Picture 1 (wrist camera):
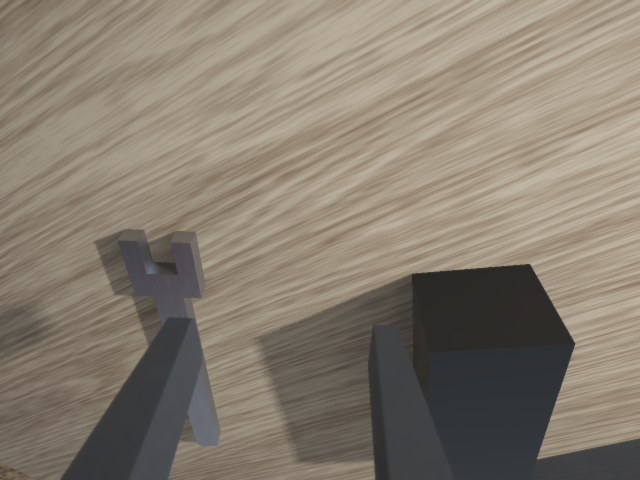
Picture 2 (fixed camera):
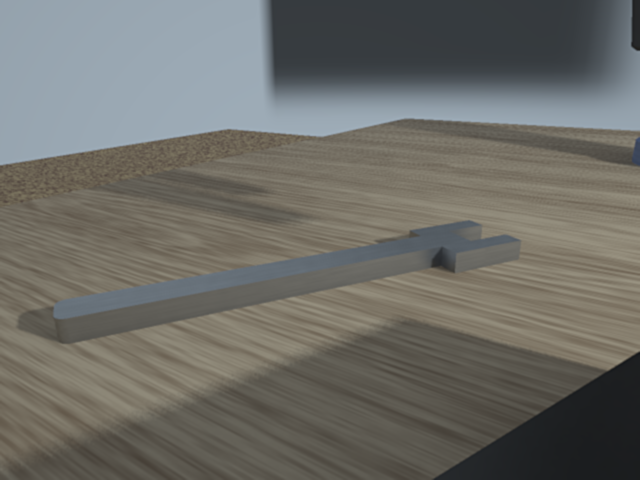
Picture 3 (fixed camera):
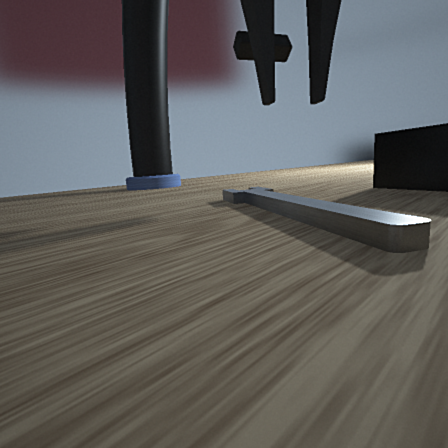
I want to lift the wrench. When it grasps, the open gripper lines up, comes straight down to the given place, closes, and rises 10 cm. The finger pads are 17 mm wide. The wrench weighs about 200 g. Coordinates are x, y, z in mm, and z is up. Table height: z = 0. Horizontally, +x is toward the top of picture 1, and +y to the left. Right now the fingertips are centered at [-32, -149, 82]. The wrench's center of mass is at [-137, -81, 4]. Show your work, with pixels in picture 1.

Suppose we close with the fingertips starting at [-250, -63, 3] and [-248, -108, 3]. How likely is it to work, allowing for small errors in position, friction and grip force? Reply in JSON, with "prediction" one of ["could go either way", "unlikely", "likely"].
Open fingertips: [192, 449] and [254, 449]
Their height above the table: 3 mm
Way in: clear.
Between the pads: nothing. They close 7 mm to the side of it.
Answer: {"prediction": "unlikely"}
